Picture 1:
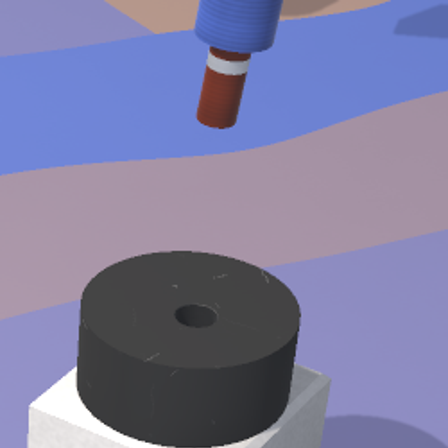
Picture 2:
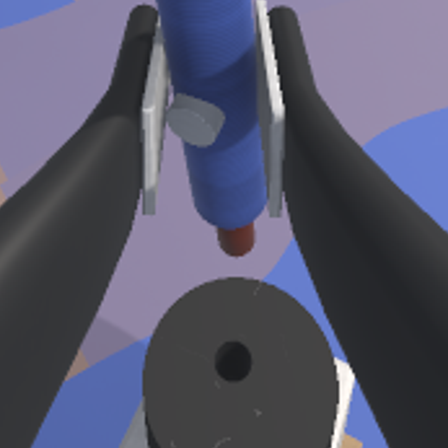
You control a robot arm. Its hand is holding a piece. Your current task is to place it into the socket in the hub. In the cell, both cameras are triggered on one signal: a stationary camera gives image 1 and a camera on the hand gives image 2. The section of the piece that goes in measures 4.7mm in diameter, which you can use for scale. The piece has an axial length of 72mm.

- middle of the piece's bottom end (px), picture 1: (215, 119)
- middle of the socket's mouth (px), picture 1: (196, 315)
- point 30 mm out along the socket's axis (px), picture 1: (219, 91)
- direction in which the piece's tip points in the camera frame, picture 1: [-0.09, 0.78, 0.62]
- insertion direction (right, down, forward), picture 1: [0.01, 0.77, 0.64]
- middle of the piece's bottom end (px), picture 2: (236, 239)
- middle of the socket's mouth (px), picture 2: (232, 360)
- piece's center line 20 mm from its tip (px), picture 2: (222, 138)
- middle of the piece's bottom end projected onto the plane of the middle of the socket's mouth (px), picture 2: (232, 351)
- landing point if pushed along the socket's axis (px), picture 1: (195, 320)

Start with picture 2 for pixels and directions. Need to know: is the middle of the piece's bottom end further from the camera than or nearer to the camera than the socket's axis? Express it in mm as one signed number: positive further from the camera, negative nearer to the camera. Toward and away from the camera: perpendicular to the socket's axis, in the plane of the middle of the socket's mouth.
1

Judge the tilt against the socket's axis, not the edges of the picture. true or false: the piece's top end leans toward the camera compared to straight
true

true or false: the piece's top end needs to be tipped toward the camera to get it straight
false

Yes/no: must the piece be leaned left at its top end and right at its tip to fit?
no
